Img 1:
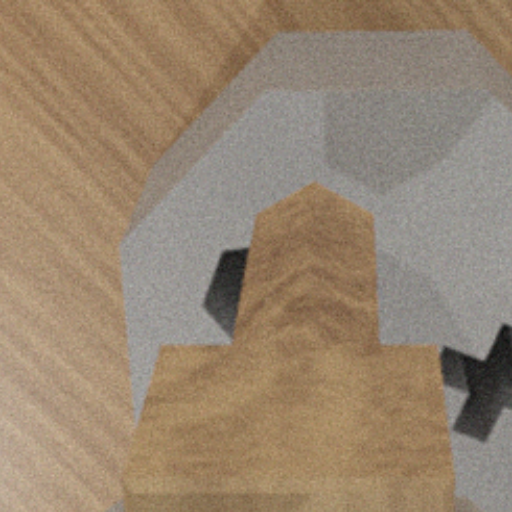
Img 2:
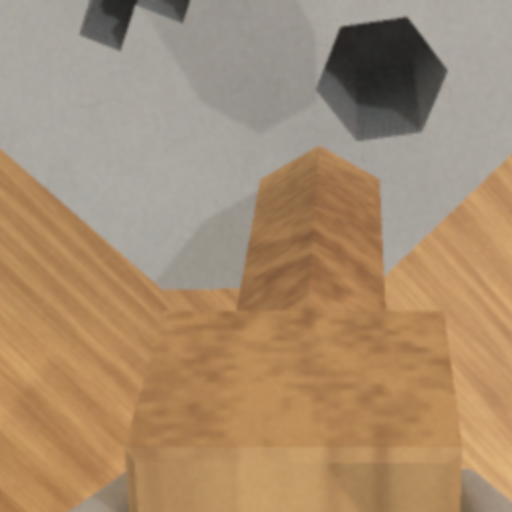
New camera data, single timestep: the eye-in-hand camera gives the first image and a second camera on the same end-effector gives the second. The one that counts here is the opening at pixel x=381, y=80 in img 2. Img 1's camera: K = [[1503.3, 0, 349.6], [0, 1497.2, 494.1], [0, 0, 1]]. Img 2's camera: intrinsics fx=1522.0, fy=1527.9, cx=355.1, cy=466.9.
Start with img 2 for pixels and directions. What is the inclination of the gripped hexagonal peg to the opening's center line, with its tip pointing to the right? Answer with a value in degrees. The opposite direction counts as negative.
0

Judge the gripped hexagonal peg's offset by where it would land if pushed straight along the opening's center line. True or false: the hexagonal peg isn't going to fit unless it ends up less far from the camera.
True

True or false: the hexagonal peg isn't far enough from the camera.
False

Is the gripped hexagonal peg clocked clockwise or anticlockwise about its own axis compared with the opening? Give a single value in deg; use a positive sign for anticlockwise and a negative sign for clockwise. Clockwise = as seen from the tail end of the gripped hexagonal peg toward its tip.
22

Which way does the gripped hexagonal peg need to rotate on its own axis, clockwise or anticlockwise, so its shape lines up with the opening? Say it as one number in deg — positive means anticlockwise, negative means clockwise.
-22
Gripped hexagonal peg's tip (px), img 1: (315, 246)
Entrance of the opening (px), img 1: (262, 297)
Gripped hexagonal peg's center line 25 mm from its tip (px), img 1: (311, 302)
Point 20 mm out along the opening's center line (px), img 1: (256, 340)
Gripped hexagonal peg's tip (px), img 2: (320, 212)
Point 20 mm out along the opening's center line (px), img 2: (383, 112)
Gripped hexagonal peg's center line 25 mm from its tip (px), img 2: (316, 269)
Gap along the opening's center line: 19.5 mm
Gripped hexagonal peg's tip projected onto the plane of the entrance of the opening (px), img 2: (322, 175)
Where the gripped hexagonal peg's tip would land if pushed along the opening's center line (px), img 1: (317, 210)
